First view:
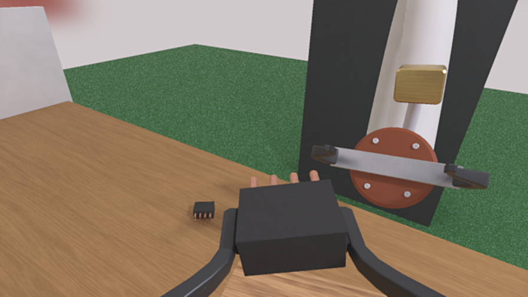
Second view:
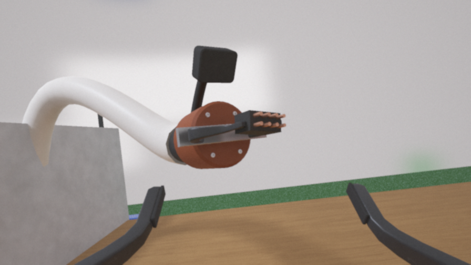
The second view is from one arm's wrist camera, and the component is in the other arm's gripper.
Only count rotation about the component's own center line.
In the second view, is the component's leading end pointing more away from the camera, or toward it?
toward
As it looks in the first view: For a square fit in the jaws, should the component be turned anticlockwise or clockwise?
clockwise
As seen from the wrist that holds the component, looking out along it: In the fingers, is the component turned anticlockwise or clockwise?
anticlockwise
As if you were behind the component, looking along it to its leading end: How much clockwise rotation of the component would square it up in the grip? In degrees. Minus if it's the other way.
7
